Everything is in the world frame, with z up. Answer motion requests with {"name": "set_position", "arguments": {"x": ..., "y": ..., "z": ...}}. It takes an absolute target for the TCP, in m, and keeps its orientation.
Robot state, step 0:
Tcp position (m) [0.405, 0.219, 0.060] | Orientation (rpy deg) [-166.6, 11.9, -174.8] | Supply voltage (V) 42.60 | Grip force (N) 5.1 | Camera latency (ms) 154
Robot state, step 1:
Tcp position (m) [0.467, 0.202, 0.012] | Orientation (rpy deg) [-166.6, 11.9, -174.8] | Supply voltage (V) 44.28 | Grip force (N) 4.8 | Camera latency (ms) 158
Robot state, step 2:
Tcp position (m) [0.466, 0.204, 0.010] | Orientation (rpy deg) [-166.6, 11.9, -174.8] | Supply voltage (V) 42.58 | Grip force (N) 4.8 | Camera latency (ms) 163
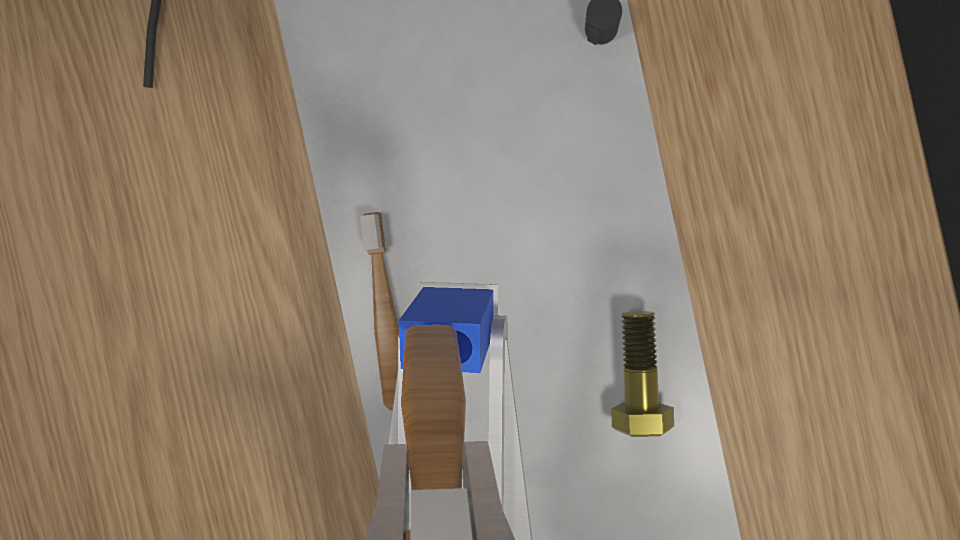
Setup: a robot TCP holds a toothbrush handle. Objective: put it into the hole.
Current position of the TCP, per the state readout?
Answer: [0.466, 0.204, 0.010]
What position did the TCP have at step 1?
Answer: [0.467, 0.202, 0.012]
